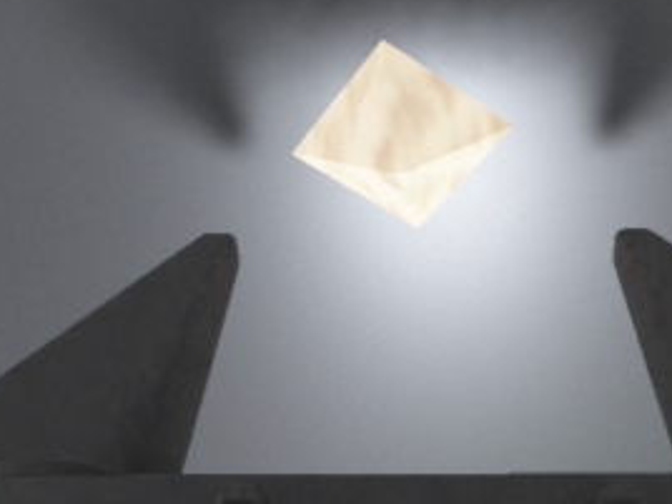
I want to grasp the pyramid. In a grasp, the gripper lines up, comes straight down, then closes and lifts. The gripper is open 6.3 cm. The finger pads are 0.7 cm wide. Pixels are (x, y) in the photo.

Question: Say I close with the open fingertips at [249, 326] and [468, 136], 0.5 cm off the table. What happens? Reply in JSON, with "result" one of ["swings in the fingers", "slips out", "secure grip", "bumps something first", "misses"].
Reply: {"result": "slips out"}
